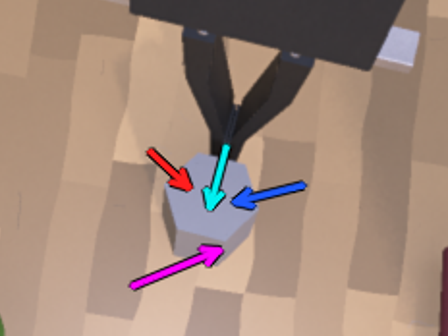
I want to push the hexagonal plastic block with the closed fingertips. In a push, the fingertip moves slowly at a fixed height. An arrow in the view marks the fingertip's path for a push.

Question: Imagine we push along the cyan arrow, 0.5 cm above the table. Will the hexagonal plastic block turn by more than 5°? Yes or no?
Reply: No
